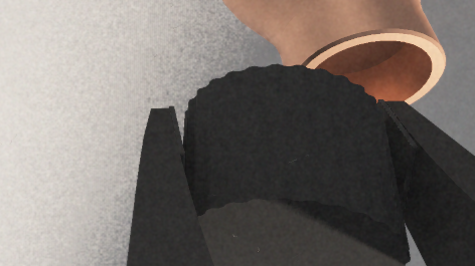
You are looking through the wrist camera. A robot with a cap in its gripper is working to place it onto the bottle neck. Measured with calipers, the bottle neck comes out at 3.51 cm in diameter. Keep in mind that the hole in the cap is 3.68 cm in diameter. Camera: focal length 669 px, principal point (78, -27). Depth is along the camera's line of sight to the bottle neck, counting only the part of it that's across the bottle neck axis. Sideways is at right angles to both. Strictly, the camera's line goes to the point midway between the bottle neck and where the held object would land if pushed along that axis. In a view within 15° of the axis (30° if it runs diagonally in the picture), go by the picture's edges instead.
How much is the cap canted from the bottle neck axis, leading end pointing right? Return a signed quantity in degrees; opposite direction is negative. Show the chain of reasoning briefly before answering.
Leading end at (280, 124)
20 mm back along its center line: (286, 209)
If it were straight, that would be at (304, 211)
The difference has a component of 16.6 px left
At about 5.18 px/mm, that's 16.6 / 5.18 = 3.2 mm
Its rear end leans asin(3.2 / 20) = 9° that way, so its leading end points right
So: 9
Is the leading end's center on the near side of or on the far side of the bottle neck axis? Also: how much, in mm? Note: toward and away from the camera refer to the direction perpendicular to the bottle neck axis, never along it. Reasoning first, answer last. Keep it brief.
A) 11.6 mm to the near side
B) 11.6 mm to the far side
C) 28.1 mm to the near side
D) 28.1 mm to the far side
Leading end at (280, 124), bottle neck at (367, 80)
Gap along the axis ≈ 13.1 mm
Pushed straight on, it lands at (267, 76)
Its miss has a component of 29.0 px to the near side
Scale that way ≈ 2.49 px/mm
Offset = 29.0 / 2.49 = 11.6 mm
So: A
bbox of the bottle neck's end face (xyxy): [294, 33, 443, 120]
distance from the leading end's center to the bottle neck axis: 24.0 mm
